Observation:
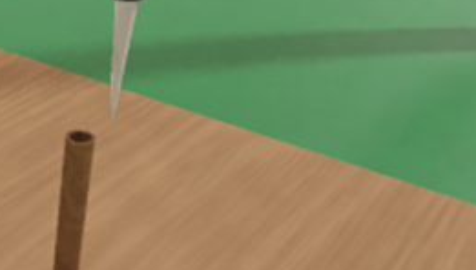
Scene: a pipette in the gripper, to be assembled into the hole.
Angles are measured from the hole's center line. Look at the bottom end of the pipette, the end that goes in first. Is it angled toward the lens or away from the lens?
toward

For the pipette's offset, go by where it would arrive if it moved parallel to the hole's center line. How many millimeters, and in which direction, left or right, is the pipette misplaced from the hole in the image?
11 mm, right

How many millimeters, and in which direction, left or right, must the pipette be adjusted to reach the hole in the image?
11 mm, left
